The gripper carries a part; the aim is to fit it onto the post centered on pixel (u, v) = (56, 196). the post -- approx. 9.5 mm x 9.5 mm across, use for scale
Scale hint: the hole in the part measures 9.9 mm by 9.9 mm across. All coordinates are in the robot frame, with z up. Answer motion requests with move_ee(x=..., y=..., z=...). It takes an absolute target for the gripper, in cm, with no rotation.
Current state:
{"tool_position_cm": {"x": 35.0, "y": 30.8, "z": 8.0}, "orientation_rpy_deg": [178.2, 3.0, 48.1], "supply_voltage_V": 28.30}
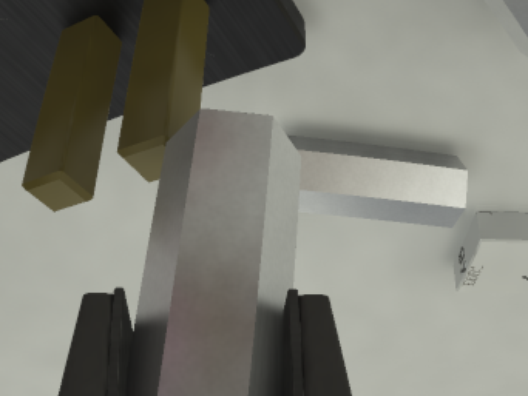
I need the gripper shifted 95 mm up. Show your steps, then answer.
Now at {"x": 35.0, "y": 30.8, "z": 8.0}
Move by {"x": 0.0, "y": 0.0, "z": 9.5}
x: 35.0 + 0.0 = 35.0
y: 30.8 + 0.0 = 30.8
z: 8.0 + 9.5 = 17.5
Answer: move_ee(x=35.0, y=30.8, z=17.5)
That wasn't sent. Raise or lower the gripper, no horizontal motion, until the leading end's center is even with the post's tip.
move_ee(x=35.0, y=30.8, z=7.7)
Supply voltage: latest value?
28.30 V
